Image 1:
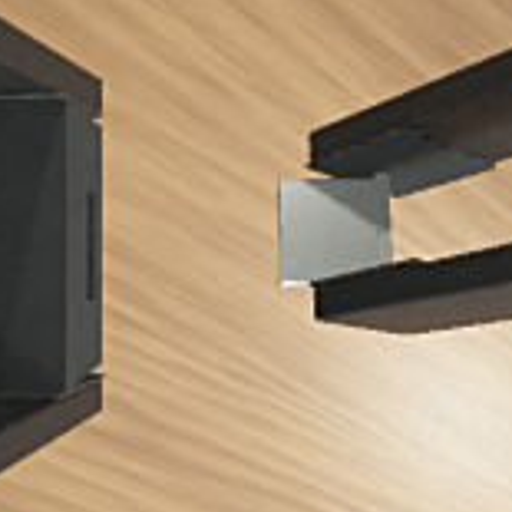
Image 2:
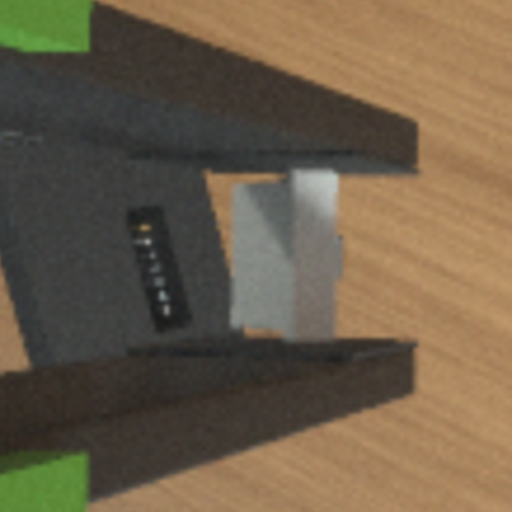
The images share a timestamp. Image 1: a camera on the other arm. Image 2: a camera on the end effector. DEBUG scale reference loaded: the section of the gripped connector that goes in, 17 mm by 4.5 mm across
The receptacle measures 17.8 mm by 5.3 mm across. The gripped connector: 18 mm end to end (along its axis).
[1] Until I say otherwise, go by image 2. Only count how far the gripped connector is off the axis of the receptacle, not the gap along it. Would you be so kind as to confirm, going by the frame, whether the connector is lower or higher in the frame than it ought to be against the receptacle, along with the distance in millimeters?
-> Higher, 2.6 mm
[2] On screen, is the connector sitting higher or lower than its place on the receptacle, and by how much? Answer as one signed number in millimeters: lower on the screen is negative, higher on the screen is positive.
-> +2.6 mm
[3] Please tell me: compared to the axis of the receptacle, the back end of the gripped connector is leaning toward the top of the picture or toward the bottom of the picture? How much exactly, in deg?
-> up, 1 degree
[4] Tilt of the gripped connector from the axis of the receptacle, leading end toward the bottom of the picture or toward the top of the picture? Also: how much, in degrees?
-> down, 1 degree
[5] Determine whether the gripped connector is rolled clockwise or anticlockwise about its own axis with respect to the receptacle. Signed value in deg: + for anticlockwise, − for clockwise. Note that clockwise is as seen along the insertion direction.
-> -15
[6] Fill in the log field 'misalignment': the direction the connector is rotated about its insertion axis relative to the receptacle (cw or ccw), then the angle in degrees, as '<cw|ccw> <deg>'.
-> cw 15
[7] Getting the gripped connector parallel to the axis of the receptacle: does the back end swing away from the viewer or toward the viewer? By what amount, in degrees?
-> toward, 2 degrees
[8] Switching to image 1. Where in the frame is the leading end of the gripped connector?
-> (278, 232)
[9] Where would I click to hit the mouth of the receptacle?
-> (91, 245)
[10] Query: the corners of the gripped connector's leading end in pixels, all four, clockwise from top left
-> (278, 178), (280, 280), (279, 286), (277, 187)
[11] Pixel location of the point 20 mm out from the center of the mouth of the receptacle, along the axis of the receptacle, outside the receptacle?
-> (216, 245)
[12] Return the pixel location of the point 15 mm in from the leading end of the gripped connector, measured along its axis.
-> (371, 232)
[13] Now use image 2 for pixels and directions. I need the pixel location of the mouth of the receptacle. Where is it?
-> (158, 269)
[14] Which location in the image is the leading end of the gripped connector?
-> (249, 255)
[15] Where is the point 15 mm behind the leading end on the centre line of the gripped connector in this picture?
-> (304, 256)
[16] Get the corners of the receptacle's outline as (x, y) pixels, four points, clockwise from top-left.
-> (123, 211), (161, 203), (193, 324), (156, 335)
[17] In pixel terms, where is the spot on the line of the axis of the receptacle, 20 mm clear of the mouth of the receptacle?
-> (208, 273)
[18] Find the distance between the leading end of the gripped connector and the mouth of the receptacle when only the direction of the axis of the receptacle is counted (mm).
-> 30.0 mm
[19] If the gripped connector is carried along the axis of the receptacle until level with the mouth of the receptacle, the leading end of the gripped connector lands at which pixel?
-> (169, 251)
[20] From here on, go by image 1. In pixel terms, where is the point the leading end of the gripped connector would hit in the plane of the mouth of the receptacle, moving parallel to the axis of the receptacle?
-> (93, 232)
